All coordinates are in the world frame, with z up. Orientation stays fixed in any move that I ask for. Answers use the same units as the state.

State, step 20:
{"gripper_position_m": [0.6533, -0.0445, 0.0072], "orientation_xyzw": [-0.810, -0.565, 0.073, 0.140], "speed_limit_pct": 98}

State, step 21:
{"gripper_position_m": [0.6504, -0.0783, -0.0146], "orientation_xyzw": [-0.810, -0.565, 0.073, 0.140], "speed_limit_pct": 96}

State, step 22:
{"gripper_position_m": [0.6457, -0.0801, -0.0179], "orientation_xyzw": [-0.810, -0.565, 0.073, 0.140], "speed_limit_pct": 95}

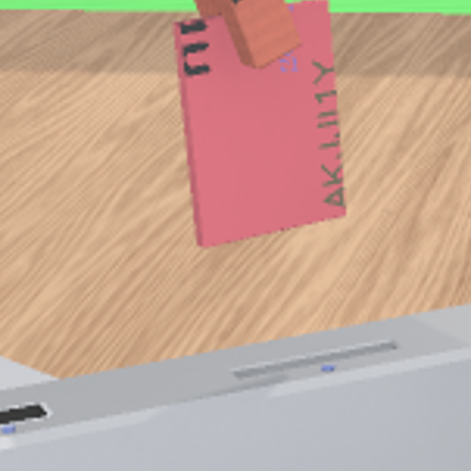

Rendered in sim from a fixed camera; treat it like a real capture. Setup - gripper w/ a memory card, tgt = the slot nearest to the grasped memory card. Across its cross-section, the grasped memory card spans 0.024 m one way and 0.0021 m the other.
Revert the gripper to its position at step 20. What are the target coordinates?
[0.6533, -0.0445, 0.0072]
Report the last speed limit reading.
95%
